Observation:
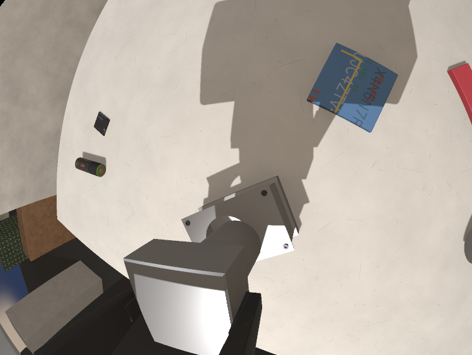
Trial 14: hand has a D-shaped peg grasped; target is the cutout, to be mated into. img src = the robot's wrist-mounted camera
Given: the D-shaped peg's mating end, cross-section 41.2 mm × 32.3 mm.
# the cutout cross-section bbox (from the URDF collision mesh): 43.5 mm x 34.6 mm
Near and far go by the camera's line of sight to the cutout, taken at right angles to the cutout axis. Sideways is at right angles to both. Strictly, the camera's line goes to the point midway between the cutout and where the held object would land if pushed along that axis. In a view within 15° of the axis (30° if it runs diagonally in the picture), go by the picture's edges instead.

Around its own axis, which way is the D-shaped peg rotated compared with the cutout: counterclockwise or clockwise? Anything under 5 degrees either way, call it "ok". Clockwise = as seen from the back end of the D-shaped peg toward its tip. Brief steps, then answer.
Across its tip, its midline runs from (215, 242) to (260, 245)
Matched to the cutout, that would run from (217, 250) to (259, 236)
So it's rolled about 21° clockwise
So: clockwise

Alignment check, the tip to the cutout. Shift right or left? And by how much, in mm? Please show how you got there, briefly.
Tip at (237, 243), cutout at (228, 240)
Gap along the axis ≈ 2.8 mm
Pushed straight in, it lands at (238, 242)
Its miss has a component of 8.9 px right
Scale that way ≈ 1.17 px/mm
Offset = 8.9 / 1.17 = 7.6 mm
So: left, 7.6 mm
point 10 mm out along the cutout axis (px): (224, 244)
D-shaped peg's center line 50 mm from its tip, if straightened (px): (214, 274)
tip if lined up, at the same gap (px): (227, 241)
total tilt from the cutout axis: 1 degree
